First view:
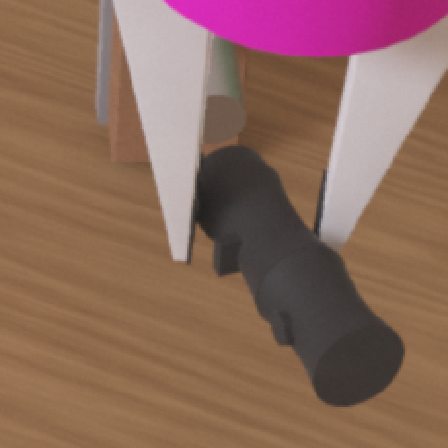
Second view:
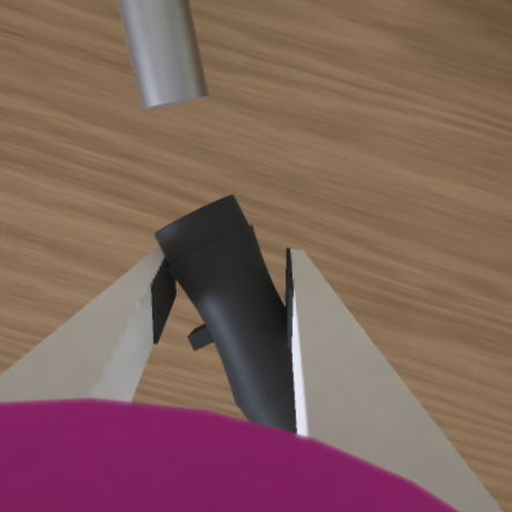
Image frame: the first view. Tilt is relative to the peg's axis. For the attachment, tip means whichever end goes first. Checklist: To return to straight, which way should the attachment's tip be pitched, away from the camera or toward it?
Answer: The tip should be pitched 6° toward the camera.
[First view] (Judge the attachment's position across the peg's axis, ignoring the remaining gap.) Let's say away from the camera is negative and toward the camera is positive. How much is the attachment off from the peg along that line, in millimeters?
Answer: +5.0 mm
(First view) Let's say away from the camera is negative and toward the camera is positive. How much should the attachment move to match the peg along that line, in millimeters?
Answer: -5.0 mm
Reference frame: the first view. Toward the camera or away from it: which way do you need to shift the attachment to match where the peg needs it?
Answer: Away
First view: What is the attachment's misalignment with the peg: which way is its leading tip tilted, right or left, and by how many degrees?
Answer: Left, 18 degrees
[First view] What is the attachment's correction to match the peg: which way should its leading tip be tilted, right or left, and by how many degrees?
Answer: Right, 18 degrees
